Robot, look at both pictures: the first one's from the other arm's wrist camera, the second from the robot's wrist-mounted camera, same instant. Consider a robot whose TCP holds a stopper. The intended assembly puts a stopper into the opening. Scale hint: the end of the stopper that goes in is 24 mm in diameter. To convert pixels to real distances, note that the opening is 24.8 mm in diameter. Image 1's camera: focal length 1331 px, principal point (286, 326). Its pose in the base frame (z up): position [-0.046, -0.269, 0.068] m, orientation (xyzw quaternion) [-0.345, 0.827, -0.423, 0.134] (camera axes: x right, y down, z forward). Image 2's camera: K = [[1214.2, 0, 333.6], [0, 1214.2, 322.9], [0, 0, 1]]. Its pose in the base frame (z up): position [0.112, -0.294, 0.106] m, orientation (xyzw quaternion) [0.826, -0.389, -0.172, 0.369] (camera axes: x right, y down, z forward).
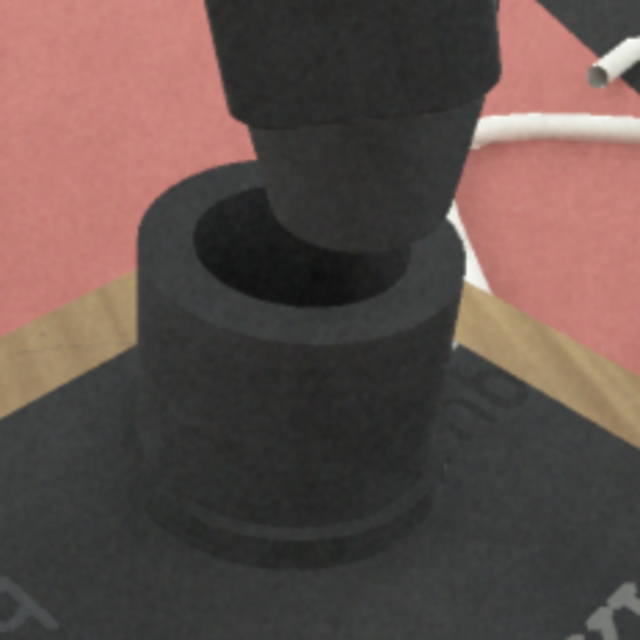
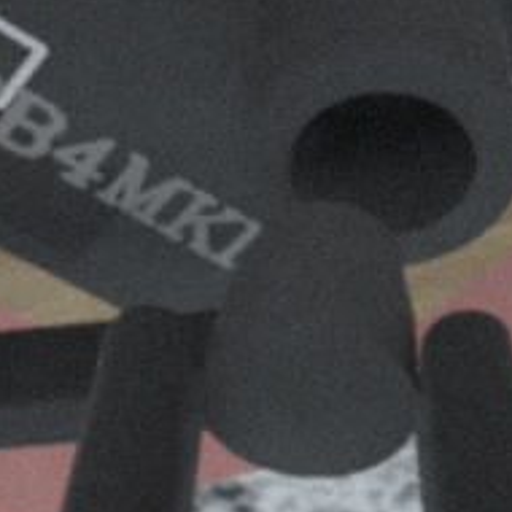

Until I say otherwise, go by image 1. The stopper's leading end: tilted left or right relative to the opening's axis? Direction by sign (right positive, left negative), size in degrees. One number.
5
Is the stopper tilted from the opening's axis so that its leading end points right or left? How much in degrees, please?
right, 5 degrees
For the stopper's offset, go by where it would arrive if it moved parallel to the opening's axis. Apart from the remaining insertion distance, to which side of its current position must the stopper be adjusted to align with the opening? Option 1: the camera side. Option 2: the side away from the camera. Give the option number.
2
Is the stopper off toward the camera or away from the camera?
toward the camera
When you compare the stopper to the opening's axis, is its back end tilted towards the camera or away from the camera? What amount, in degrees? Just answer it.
towards, 5 degrees
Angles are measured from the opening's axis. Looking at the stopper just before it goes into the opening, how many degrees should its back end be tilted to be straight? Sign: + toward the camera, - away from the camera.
-5°
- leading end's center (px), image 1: (360, 195)
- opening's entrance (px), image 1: (302, 242)
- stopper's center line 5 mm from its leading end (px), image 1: (361, 155)
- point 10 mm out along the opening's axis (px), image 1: (309, 166)
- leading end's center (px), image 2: (326, 260)
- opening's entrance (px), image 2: (382, 168)
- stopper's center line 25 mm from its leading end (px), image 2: (307, 400)
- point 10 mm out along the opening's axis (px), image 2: (384, 220)
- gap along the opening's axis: 11.4 mm
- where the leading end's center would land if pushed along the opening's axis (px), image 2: (326, 200)
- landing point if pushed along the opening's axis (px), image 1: (349, 284)
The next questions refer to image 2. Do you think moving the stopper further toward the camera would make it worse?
No
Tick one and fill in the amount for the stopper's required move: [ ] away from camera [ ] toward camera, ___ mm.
Toward camera, 5.4 mm
